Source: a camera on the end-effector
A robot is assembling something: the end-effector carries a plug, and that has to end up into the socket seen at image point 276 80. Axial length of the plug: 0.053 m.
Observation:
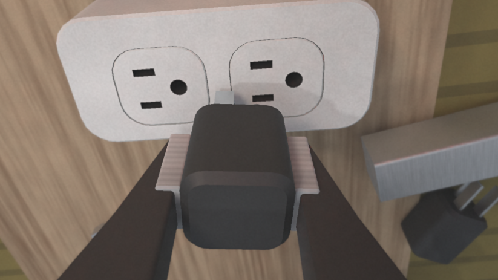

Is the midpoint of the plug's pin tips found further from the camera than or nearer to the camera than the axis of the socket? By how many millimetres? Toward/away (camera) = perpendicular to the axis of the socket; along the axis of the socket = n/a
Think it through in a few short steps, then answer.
Tip at [239, 108], socket at [276, 80]
Gap along the axis ≈ 2.5 mm
Pushed straight in, it lands at [239, 105]
Its miss has a component of 21.7 px further from the camera
Scale that way ≈ 2.52 px/mm
Offset = 21.7 / 2.52 = 8.6 mm
Answer: further, 8.6 mm
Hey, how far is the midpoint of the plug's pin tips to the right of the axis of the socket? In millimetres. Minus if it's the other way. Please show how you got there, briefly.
Tip at [239, 108], socket at [276, 80]
Gap along the axis ≈ 2.5 mm
Pushed straight in, it lands at [239, 105]
Its miss has a component of 38.8 px to the left
Scale that way ≈ 2.83 px/mm
Offset = 38.8 / 2.83 = 13.7 mm
Answer: -13.7
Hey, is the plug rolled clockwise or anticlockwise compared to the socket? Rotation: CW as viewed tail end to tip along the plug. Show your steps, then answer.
Across its tip, its midline runs from [216, 108] to [262, 109]
Matched to the socket, that would run from [216, 110] to [262, 107]
So it's rolled about 6° clockwise
Answer: clockwise
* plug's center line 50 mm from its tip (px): [237, 210]
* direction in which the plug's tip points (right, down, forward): [0.00, -0.55, 0.84]
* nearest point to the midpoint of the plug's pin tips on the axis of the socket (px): [277, 84]
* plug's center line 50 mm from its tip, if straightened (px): [237, 209]
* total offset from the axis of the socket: 16.2 mm
